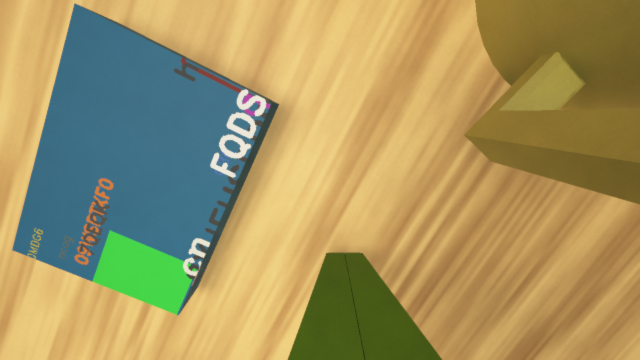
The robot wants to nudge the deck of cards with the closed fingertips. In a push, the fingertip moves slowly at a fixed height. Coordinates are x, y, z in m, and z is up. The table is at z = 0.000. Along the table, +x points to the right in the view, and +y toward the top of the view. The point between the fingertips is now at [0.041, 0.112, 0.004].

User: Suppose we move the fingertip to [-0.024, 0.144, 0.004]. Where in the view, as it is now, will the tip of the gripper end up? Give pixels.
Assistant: [162, 176]

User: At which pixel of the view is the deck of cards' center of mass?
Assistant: [149, 175]

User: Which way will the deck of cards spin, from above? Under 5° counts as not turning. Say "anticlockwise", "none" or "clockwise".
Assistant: none
